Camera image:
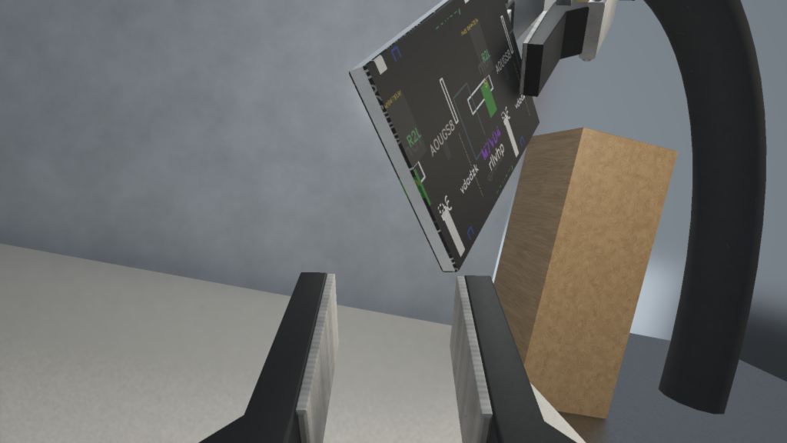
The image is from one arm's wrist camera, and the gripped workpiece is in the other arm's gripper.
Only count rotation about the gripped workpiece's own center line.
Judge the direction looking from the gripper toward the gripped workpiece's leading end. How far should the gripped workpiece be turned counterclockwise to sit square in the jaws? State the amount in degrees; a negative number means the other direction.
21
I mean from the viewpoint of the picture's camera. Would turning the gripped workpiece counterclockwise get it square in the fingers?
No
